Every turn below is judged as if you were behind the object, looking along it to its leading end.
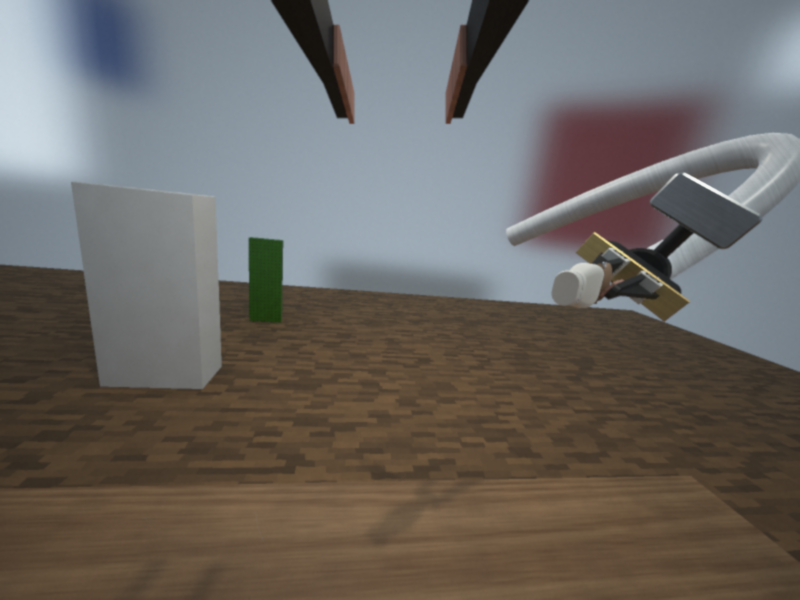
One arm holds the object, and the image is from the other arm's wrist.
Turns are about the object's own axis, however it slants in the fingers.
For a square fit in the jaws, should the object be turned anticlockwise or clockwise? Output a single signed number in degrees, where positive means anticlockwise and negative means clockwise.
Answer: 29
